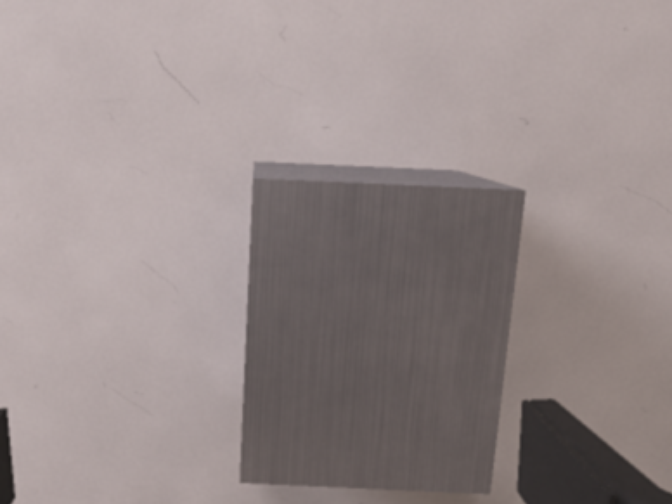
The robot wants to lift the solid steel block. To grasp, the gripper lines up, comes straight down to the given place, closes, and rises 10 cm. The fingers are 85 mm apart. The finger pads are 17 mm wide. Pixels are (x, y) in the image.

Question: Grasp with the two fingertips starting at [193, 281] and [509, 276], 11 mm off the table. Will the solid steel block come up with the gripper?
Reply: Yes.
